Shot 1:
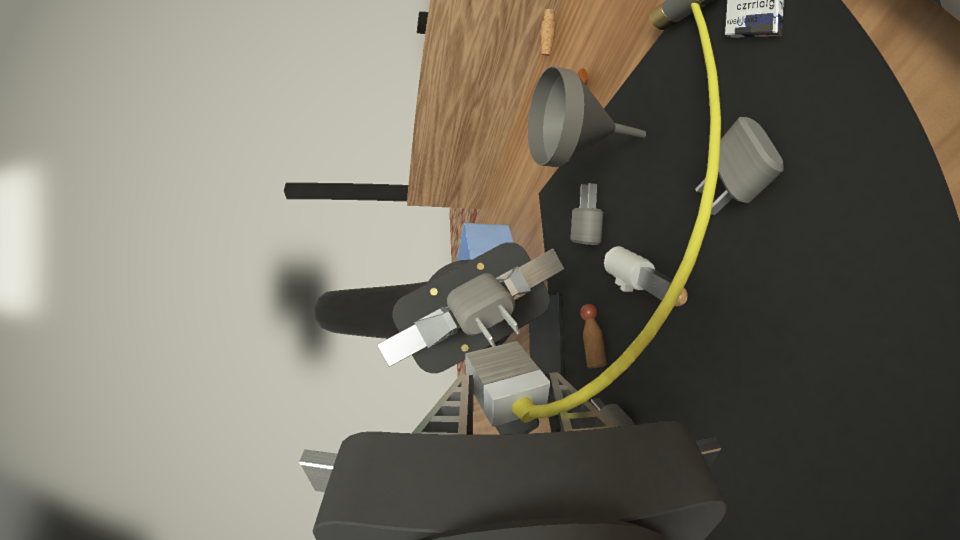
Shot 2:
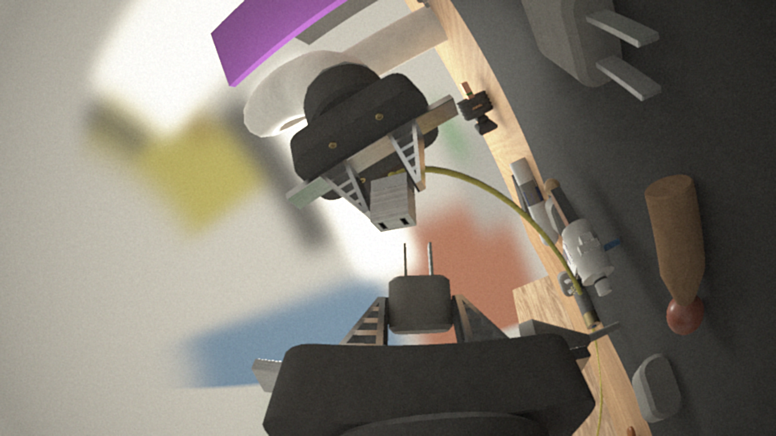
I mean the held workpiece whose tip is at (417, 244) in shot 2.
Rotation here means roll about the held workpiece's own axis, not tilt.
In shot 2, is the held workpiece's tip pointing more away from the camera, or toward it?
away
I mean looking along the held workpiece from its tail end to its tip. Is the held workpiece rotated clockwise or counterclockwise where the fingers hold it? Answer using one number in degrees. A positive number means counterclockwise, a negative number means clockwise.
0
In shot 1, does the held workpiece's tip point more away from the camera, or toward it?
toward
